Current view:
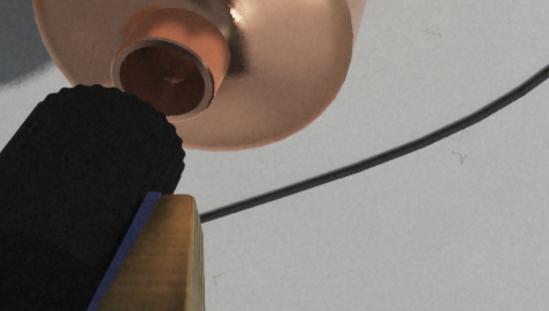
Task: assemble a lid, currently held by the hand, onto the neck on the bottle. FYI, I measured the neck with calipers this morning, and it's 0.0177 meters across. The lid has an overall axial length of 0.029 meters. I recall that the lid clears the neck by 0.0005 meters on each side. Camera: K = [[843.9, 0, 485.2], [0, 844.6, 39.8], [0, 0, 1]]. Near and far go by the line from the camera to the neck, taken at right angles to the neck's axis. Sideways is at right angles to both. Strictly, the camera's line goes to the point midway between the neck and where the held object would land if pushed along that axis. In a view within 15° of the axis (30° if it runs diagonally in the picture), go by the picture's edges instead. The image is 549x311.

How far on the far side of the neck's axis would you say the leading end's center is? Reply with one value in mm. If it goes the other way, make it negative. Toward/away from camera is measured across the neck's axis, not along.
0

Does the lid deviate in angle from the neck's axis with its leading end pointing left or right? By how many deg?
0.5° left

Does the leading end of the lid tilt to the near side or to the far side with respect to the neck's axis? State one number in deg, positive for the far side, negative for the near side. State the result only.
-0.6

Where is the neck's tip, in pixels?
(162, 81)

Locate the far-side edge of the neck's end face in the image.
(141, 115)

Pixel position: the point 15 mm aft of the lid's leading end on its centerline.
(65, 217)

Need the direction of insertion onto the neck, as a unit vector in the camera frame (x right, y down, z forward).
[0.01, -0.52, 0.86]

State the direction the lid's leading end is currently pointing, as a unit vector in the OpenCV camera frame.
[0.01, -0.53, 0.85]

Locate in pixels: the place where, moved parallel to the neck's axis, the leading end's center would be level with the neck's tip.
(152, 75)

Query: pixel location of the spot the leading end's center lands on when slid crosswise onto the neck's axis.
(119, 154)

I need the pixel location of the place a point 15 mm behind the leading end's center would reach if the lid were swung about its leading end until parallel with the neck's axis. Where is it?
(64, 215)
